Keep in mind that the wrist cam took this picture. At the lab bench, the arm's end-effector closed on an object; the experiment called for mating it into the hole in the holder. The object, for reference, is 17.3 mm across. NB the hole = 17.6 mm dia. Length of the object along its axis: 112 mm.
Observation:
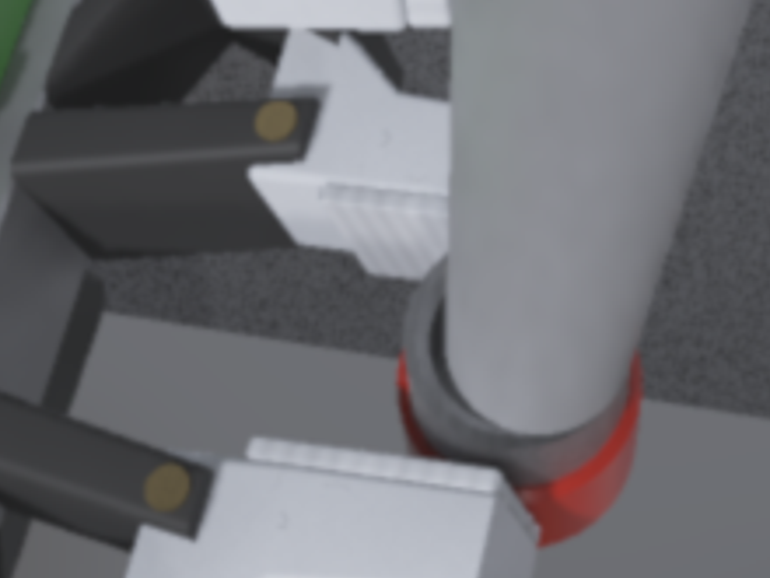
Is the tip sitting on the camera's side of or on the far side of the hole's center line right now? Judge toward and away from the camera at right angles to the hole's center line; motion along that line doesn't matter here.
Camera's side
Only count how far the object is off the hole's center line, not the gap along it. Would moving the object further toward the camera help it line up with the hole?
No
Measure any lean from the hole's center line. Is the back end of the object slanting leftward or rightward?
It slants rightward.
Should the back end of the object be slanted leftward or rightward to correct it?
It should be slanted leftward.
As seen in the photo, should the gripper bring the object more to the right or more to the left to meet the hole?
It should bring it more to the left.
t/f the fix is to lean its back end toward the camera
false
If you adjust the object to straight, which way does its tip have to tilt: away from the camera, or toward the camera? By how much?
Toward the camera, 5 degrees
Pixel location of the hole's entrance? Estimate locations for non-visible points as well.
(517, 335)
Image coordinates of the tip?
(539, 341)
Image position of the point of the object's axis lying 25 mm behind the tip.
(552, 262)
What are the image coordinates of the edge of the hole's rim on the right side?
(607, 332)
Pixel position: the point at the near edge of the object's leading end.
(541, 434)
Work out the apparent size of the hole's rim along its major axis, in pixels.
179
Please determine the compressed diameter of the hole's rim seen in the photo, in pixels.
170
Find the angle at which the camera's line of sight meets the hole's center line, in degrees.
20
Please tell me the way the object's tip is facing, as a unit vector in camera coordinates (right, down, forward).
[-0.08, 0.42, 0.91]
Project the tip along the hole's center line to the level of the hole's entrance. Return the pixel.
(539, 380)
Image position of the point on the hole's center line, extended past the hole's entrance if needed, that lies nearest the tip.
(516, 294)
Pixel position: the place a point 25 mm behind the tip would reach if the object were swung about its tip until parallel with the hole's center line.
(537, 238)
